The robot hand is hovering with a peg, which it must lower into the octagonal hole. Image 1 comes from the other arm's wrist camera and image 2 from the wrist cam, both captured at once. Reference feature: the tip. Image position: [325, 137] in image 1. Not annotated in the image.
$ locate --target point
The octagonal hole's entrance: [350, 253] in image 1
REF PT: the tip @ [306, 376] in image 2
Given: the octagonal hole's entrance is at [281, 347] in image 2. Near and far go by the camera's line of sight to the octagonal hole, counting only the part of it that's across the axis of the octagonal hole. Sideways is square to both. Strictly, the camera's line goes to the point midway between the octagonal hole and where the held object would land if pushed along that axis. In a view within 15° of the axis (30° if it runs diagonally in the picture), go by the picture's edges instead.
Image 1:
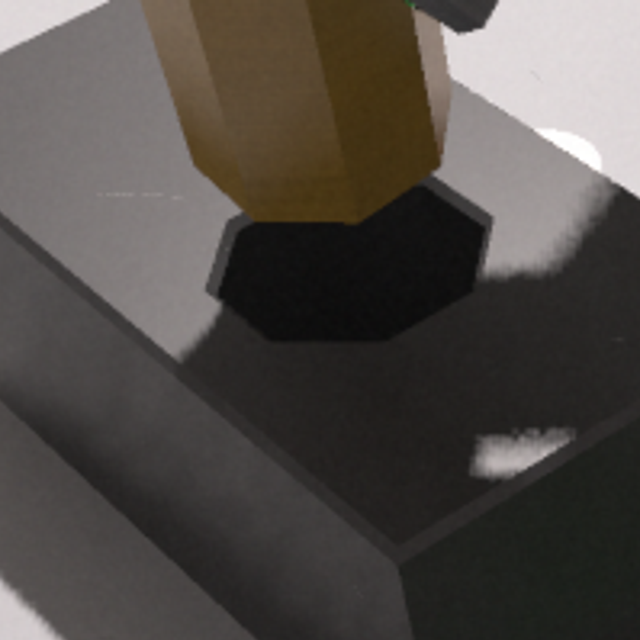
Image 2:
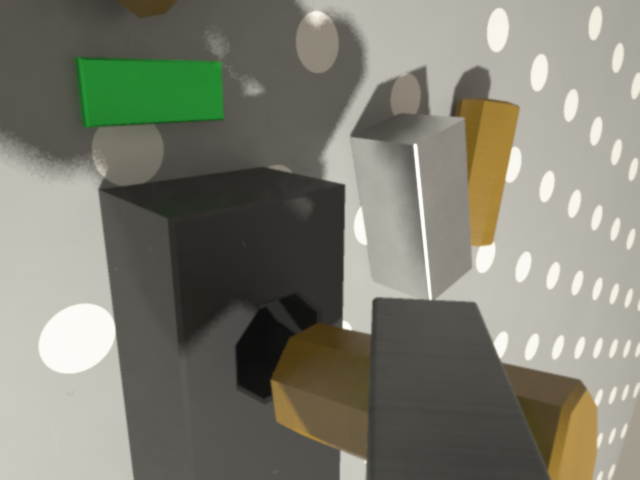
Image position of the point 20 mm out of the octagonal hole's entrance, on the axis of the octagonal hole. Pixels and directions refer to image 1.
[313, 74]
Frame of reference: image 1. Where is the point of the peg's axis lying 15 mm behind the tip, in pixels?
[295, 11]
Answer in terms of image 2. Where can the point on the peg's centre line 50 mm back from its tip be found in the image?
[504, 438]
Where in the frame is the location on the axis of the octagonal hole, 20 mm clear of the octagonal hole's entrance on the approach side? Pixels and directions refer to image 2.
[334, 379]
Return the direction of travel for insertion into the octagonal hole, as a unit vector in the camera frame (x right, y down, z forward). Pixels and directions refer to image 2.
[-0.69, -0.22, 0.69]
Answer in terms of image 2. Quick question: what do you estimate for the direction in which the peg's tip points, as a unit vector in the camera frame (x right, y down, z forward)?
[-0.76, -0.05, 0.65]
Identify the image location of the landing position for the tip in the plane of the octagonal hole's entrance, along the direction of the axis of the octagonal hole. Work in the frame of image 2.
[277, 358]
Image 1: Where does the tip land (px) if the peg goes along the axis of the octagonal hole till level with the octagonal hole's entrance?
[346, 236]
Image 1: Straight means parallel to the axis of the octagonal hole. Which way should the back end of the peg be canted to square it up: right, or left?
It should be canted right.
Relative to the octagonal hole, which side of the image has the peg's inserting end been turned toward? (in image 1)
Right
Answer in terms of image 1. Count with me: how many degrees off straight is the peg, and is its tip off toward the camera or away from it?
11 degrees, away from the camera.
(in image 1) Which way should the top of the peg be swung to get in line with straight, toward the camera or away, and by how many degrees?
Away from the camera, 11°
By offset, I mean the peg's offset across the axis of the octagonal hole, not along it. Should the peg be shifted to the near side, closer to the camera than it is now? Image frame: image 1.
Yes
